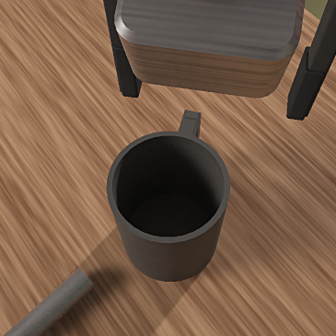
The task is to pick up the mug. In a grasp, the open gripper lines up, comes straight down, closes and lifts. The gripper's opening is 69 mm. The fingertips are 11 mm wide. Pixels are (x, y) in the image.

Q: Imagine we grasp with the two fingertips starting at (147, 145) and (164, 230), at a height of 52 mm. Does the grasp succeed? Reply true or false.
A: true
